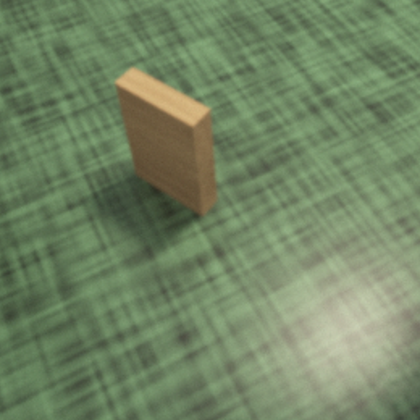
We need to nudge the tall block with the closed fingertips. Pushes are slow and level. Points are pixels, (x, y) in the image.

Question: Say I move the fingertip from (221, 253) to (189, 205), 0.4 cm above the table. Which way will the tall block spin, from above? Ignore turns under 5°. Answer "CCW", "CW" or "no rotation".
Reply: CCW
